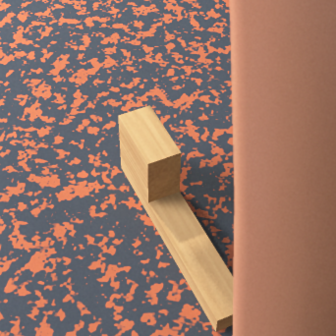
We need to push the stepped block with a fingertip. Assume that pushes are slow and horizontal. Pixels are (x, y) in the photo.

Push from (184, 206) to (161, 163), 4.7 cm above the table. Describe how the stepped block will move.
It slides along with almost no turn.
